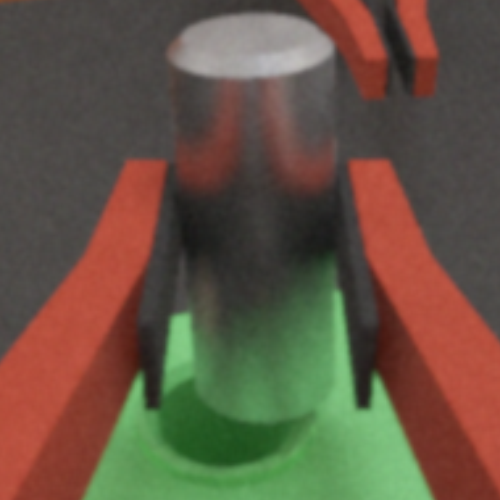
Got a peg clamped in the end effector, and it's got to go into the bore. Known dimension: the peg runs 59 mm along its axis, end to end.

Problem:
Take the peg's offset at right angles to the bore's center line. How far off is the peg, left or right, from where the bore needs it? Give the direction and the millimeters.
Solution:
7 mm right
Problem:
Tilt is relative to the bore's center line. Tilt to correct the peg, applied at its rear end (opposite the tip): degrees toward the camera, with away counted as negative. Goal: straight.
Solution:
5.1°
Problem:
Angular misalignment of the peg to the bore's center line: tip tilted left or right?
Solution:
right
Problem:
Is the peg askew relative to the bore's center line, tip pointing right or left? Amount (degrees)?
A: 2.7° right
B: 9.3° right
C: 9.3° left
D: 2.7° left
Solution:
A
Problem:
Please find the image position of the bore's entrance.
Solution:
x=225, y=408
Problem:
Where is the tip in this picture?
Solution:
x=266, y=386
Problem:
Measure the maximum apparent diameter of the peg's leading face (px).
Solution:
114 px
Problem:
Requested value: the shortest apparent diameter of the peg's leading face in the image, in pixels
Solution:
70 px
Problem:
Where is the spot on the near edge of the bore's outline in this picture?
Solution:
x=223, y=458
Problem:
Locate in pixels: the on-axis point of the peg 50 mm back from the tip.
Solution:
x=252, y=99
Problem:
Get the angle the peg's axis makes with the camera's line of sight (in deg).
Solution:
50.9°
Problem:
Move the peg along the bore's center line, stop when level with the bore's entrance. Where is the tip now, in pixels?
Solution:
x=265, y=406
